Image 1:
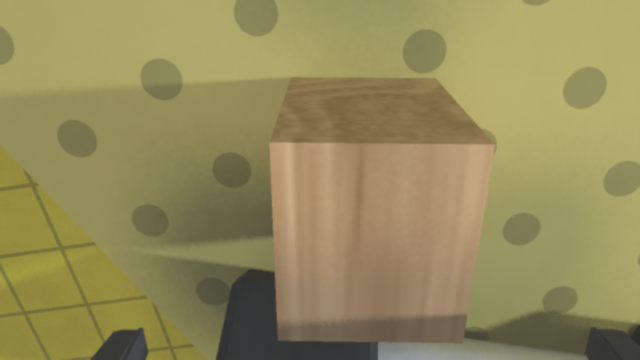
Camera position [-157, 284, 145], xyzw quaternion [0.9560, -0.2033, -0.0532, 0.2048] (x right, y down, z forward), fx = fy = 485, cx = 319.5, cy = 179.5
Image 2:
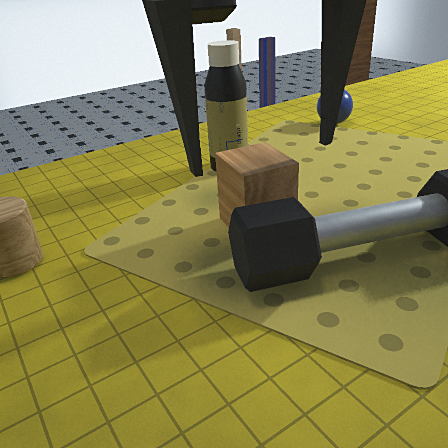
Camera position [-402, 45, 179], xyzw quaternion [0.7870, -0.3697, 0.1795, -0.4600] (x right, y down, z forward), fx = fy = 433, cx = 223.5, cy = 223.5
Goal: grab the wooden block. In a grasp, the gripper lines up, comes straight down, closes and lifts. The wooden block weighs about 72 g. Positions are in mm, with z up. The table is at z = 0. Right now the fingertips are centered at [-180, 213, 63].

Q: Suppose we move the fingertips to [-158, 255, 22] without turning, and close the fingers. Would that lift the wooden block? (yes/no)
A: no
